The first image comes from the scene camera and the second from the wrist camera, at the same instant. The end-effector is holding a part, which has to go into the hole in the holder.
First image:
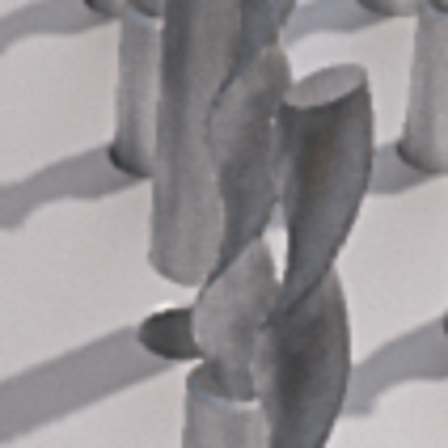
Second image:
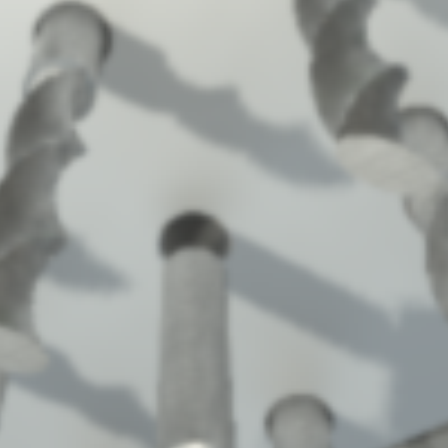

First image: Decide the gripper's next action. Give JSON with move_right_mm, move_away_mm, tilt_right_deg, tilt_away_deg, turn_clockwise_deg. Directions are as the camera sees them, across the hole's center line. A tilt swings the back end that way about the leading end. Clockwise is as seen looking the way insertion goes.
{"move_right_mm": -0.2, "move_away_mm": 0.1, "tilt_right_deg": 0, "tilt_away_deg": 0, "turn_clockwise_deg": 0}
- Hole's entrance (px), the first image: [182, 330]
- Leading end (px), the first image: [188, 265]
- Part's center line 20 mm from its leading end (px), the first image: [198, 115]
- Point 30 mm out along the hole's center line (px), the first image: [197, 108]
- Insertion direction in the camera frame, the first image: [-0.07, 0.75, 0.65]
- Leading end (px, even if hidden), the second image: [194, 273]
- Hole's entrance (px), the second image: [193, 244]
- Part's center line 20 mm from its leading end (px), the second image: [194, 348]
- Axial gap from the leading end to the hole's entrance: 9.2 mm
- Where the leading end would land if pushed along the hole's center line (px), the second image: [193, 243]
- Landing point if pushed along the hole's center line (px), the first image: [184, 331]

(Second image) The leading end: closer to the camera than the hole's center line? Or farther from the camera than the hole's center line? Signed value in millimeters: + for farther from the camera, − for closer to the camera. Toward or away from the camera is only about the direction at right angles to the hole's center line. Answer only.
-0.2

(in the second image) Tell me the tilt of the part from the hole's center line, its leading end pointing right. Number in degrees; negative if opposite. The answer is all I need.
0
